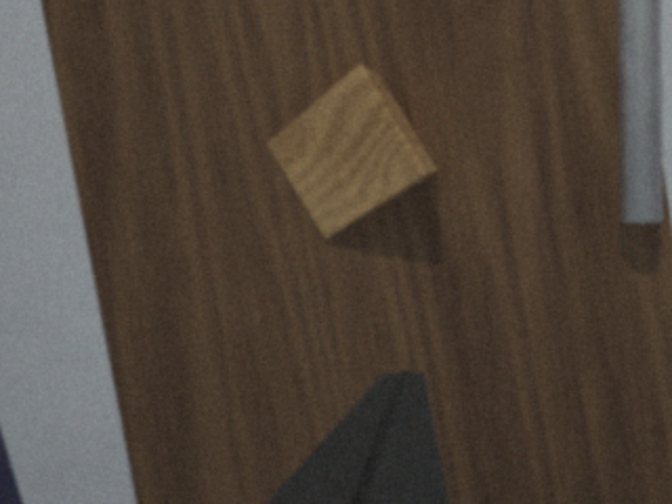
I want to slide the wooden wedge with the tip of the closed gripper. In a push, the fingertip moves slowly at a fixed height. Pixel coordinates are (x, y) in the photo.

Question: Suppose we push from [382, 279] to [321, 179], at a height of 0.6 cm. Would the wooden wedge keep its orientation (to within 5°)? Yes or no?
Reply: No
